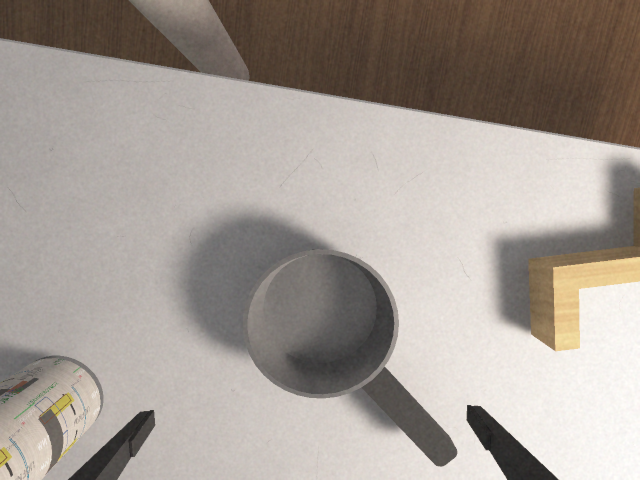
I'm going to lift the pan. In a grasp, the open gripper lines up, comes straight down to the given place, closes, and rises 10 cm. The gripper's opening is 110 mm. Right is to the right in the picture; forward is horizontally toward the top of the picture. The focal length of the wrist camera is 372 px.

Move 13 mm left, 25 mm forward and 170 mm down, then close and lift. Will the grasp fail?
Yes.

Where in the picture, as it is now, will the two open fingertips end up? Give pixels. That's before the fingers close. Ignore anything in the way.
[227, 255] and [365, 253]

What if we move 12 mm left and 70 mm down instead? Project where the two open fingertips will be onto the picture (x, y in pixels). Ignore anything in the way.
[187, 336] and [391, 333]

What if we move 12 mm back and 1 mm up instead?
[156, 449] and [465, 444]

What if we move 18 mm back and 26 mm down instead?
[183, 419] and [439, 414]
